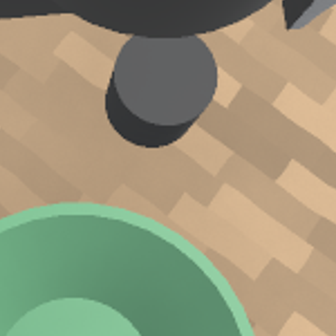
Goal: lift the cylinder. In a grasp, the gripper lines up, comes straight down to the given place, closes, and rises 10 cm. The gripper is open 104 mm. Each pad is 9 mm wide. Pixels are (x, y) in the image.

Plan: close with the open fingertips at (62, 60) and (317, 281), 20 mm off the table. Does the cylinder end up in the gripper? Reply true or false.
false
